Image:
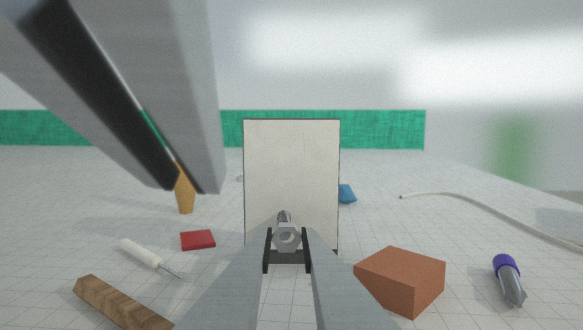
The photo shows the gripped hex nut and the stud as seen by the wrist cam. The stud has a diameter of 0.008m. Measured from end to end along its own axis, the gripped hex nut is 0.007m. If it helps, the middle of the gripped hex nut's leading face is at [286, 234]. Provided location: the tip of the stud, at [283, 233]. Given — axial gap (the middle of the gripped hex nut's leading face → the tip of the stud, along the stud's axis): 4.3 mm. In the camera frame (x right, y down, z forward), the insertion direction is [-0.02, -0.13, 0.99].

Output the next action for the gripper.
Shift the gripped hex nut 0.15 cm left and 0.11 cm away from the camera. Then guide it straight on.
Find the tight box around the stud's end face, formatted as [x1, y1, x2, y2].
[276, 226, 291, 240]
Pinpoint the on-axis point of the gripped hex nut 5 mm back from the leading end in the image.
[286, 238]
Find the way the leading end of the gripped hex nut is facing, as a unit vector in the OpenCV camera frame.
[-0.01, -0.14, 0.99]
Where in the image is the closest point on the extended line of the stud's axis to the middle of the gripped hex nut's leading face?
[283, 236]
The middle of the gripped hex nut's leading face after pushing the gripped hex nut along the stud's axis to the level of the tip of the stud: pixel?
[286, 231]
